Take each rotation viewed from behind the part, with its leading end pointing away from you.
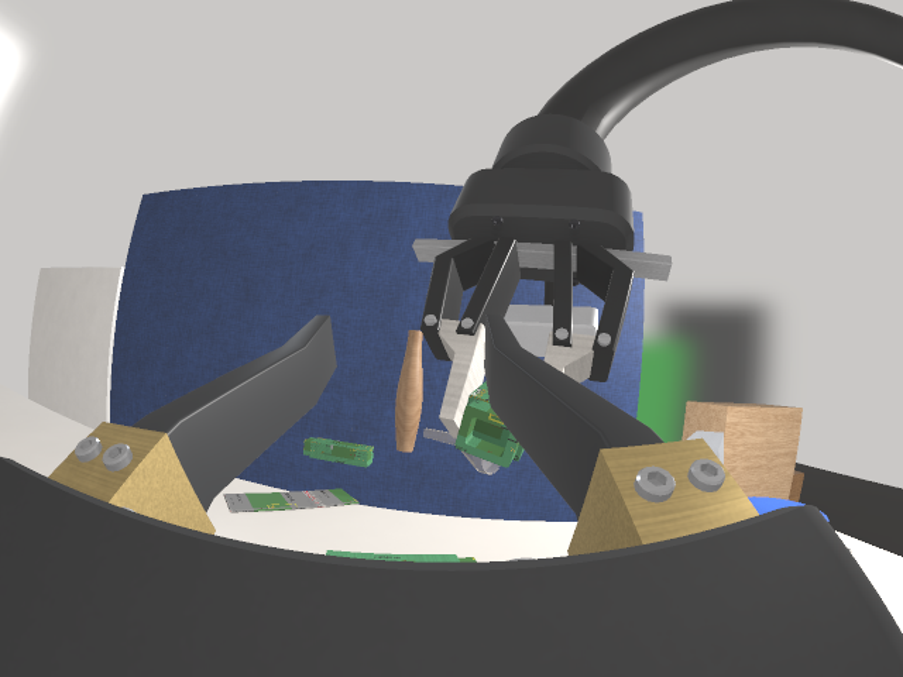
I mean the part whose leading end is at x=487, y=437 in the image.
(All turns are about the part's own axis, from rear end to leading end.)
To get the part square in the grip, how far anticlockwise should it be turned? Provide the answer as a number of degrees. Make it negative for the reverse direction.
-10
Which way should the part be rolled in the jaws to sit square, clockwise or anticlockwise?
clockwise
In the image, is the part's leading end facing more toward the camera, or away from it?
toward
